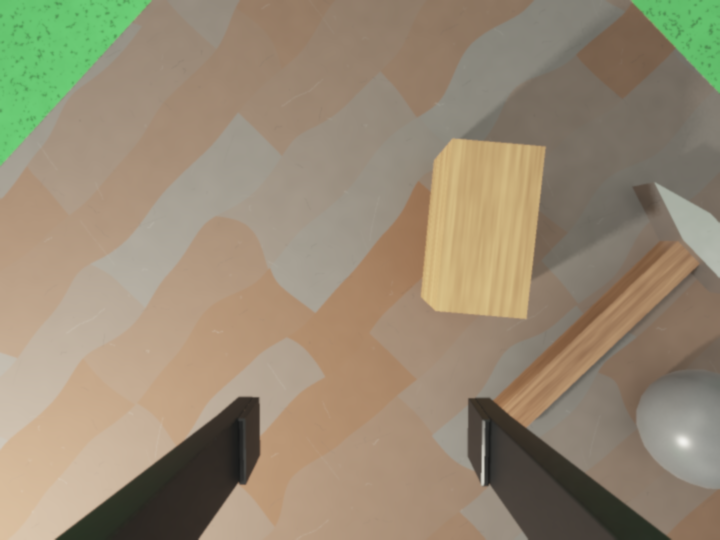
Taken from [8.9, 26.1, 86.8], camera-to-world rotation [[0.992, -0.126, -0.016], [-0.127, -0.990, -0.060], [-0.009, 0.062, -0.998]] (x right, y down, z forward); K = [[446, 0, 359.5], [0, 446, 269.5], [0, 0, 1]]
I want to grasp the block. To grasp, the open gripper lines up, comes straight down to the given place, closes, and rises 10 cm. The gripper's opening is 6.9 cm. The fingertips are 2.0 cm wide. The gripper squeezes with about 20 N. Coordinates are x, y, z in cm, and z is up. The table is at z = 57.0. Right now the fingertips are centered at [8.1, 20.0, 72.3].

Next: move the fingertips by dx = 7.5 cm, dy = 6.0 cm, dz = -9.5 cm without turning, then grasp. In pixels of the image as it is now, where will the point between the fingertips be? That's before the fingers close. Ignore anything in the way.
[488, 228]

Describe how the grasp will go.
It's held firmly, and lifts cleanly.

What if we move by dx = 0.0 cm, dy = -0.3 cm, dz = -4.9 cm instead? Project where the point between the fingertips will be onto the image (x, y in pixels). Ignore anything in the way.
[364, 388]

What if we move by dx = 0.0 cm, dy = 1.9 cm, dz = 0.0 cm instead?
[356, 371]

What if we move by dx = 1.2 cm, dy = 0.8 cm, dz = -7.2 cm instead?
[385, 348]

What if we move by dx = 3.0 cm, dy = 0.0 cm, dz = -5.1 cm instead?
[430, 371]
